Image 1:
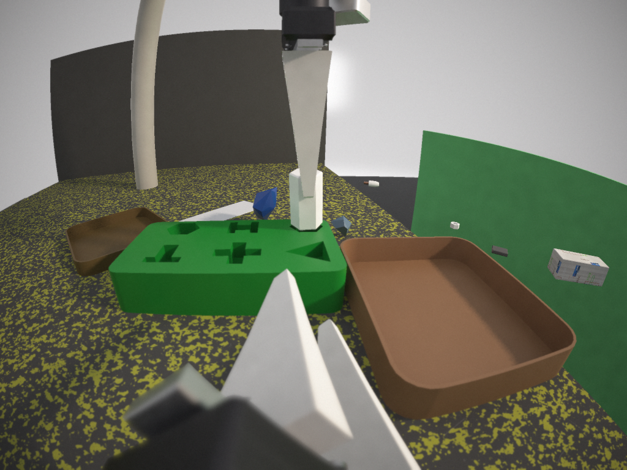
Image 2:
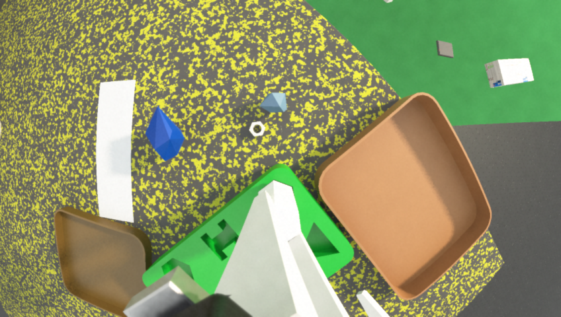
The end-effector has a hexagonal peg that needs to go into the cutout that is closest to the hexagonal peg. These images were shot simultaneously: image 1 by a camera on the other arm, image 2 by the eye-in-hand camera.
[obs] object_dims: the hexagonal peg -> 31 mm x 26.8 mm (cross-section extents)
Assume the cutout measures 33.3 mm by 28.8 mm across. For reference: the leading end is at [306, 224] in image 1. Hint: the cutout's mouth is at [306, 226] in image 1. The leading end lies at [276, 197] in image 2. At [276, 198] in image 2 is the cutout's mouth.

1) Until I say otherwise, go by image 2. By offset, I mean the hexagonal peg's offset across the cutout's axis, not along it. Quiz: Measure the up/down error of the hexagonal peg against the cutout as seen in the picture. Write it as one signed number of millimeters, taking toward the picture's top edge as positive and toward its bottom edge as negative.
+1.4 mm
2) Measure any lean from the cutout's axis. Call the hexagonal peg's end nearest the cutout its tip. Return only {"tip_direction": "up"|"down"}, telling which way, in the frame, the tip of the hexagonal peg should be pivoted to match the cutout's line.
{"tip_direction": "down"}
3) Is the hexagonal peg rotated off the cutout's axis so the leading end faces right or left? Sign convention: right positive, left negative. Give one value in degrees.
-2
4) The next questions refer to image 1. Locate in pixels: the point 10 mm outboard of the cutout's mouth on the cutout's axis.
[306, 216]
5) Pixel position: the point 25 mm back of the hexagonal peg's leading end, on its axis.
[306, 200]
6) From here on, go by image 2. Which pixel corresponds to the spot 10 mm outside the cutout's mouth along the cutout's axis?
[276, 201]
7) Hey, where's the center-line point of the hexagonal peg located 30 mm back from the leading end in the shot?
[277, 212]
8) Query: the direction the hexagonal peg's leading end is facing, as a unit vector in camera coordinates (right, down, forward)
[-0.04, -0.19, 0.98]
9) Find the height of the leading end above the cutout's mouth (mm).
1.9 mm
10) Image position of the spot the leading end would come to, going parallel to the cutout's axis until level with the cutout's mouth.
[276, 197]
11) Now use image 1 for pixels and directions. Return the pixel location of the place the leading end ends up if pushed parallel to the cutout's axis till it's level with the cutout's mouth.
[306, 225]
